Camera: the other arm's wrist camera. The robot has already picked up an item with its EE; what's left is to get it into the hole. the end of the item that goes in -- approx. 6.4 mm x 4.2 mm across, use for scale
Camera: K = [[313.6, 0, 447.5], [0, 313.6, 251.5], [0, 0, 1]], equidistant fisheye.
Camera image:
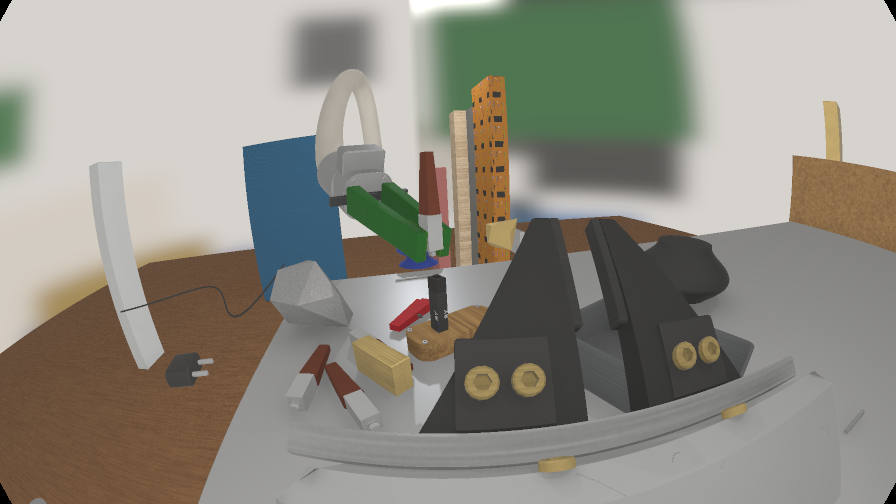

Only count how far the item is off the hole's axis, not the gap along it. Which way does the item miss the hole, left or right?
left
